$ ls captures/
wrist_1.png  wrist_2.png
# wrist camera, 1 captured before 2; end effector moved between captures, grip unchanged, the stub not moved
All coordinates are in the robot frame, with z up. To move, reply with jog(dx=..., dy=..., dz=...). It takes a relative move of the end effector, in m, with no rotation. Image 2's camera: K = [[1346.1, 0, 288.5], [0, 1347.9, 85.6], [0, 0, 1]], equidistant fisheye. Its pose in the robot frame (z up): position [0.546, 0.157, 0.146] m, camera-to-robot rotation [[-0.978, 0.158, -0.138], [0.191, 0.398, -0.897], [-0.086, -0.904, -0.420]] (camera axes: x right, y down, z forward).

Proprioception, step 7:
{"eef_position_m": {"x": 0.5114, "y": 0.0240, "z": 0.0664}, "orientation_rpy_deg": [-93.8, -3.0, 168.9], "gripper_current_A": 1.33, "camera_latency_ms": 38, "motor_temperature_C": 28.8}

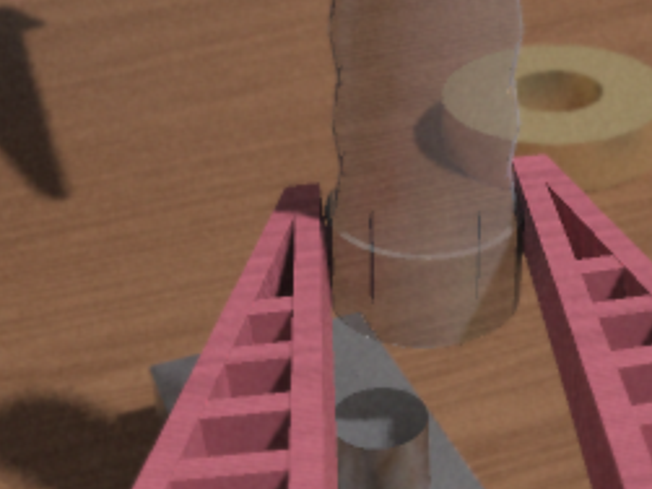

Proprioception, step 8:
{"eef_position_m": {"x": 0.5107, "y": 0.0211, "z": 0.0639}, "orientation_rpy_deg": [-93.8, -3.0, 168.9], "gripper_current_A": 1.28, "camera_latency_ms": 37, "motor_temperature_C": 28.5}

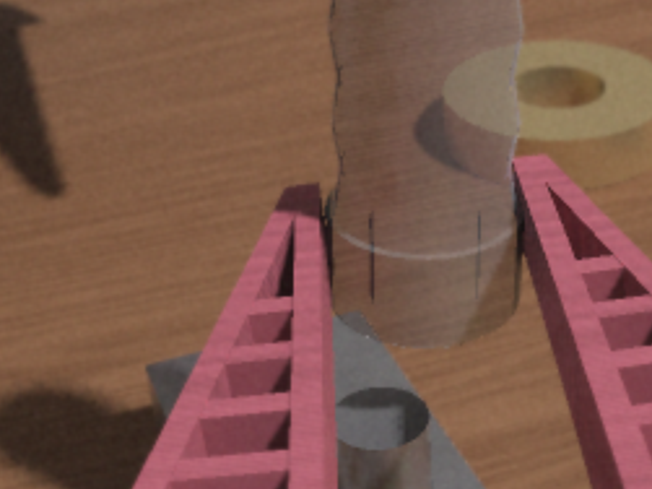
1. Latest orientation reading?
[-93.8, -3.0, 168.9]
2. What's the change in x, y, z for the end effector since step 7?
{"x": -0.0007, "y": -0.0029, "z": -0.0025}
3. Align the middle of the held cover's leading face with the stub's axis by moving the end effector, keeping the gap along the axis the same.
jog(dx=0.0080, dy=0.0071, dz=0.0000)
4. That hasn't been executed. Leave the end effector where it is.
jog(dx=0.0000, dy=0.0000, dz=0.0000)
